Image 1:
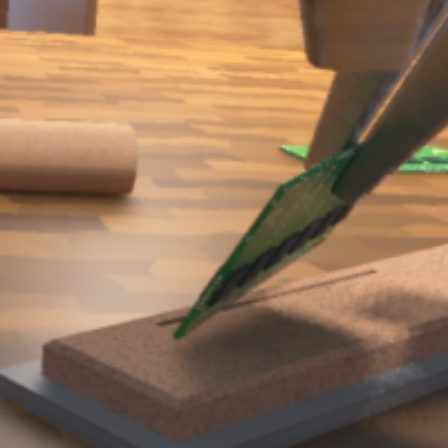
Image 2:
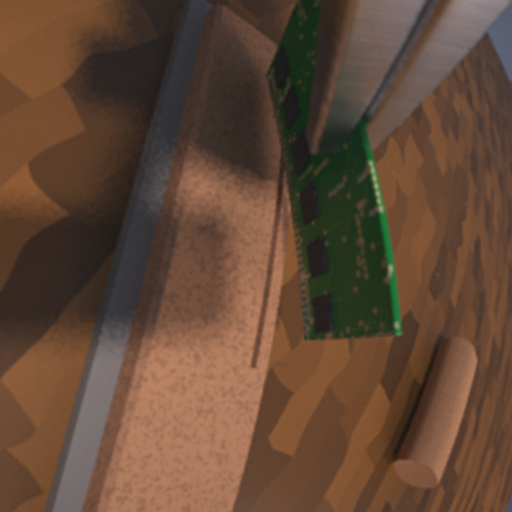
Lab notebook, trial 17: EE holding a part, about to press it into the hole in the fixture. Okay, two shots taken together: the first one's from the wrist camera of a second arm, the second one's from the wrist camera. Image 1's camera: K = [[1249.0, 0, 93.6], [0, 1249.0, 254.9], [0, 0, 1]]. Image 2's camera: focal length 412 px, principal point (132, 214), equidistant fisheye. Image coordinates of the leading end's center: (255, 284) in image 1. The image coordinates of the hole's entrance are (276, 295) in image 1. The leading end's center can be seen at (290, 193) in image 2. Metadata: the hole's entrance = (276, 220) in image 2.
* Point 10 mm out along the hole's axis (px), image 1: (281, 257)
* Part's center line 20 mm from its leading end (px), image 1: (300, 224)

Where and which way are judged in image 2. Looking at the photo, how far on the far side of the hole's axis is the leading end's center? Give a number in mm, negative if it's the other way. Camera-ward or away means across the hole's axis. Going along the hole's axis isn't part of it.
4.9

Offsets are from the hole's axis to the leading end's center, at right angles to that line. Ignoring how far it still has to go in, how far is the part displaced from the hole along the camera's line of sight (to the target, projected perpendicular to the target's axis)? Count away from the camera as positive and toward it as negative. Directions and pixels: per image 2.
+4.9 mm
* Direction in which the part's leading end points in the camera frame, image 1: [-0.46, 0.71, 0.53]

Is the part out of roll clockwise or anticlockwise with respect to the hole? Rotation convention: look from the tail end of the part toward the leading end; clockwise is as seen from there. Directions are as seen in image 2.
Anticlockwise

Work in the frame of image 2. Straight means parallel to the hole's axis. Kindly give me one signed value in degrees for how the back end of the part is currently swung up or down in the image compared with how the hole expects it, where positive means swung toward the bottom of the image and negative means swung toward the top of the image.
-12°

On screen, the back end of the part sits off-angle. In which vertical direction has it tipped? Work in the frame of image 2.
Up
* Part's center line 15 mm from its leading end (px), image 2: (309, 174)

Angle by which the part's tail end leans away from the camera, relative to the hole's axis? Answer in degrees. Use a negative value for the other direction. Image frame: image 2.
-27
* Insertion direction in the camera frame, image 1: [-0.08, 0.95, 0.29]
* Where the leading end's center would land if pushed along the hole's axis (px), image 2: (280, 197)
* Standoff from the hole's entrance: 4.1 mm
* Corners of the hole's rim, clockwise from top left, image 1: (157, 322), (369, 270), (375, 272), (165, 325)
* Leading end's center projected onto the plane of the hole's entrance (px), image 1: (253, 300)
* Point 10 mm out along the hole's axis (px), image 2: (302, 213)
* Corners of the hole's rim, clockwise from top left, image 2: (284, 108), (288, 111), (256, 363), (251, 362)

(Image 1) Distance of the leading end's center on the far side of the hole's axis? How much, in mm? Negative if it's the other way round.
-6.0

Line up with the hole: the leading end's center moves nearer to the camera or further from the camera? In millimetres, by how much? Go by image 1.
6.0 mm further

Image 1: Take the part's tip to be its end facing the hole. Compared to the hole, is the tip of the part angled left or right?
Left.

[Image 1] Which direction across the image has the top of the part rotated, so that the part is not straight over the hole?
Right
